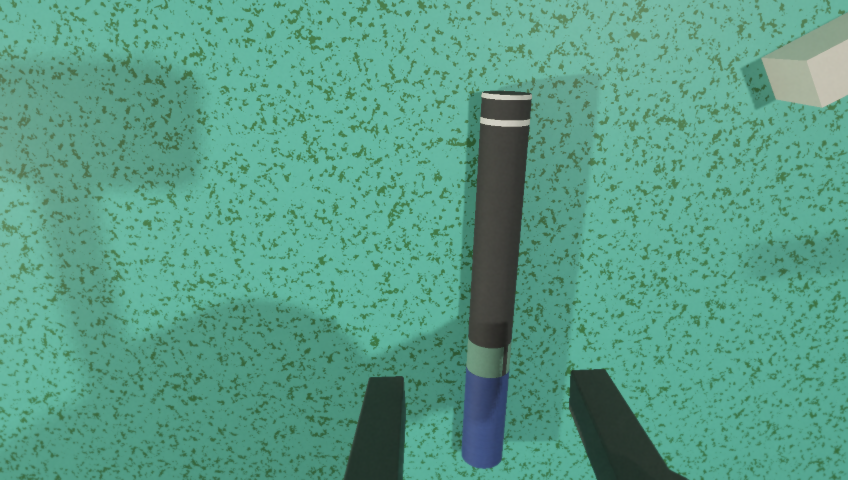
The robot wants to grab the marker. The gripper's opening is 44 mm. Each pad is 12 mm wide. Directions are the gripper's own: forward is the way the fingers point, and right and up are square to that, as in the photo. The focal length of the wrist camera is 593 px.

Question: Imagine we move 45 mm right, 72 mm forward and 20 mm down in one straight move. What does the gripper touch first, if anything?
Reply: The marker

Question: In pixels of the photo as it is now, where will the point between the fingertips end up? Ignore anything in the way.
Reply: [584, 328]

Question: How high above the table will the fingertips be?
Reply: -5 mm
